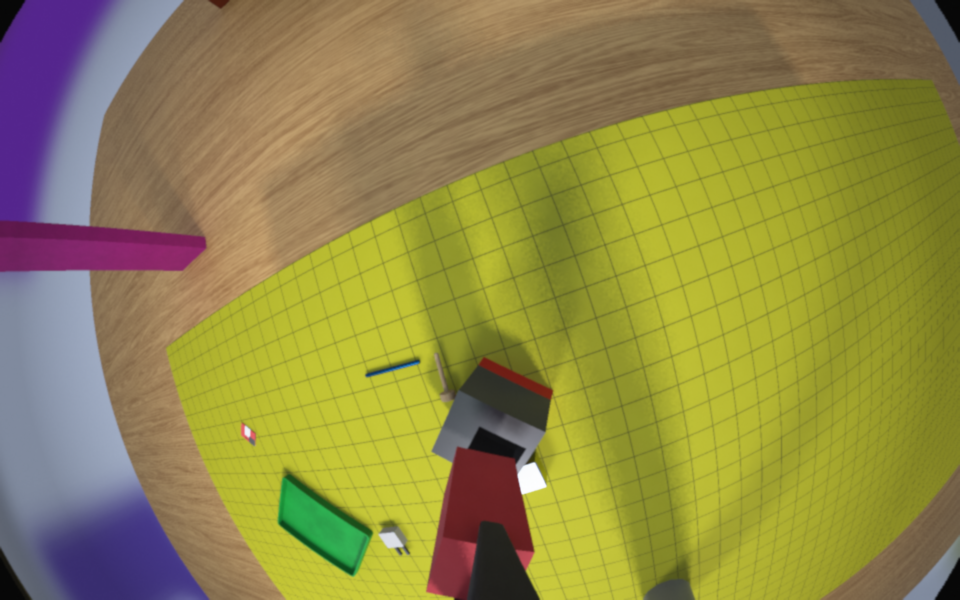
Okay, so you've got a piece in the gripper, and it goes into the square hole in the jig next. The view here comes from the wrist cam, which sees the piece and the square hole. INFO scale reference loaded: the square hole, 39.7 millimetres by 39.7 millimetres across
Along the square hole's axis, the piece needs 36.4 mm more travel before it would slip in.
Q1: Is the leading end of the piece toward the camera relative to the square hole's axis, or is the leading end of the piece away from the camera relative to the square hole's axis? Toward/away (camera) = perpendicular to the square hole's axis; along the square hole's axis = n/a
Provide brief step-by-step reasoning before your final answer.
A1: Tip at (478, 477), square hole at (492, 455)
Gap along the axis ≈ 36.4 mm
Pushed straight in, it lands at (491, 448)
Its miss has a component of 5.8 px toward the camera
Scale that way ≈ 1.0 px/mm
Offset = 5.8 / 1.0 = 5.8 mm
So: toward
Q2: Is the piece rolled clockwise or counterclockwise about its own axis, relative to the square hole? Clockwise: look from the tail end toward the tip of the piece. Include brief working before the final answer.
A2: Across its tip, its midline runs from (450, 470) to (506, 482)
Matched to the square hole, that would run from (451, 466) to (504, 486)
So it's rolled about 10° counterclockwise
So: counterclockwise
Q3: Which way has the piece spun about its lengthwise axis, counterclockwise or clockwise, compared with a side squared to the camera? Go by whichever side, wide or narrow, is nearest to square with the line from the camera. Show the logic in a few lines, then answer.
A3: Across its tip, its midline runs from (450, 470) to (506, 482)
Square to the camera, that would run from (449, 476) to (507, 477)
So it's rolled about 14° clockwise
So: clockwise
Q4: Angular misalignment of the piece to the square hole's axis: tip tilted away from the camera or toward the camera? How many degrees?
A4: 14 degrees away
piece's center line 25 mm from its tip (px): (478, 496)
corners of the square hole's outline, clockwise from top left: (479, 426), (526, 448), (504, 482), (460, 460)
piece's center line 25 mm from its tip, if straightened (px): (468, 500)
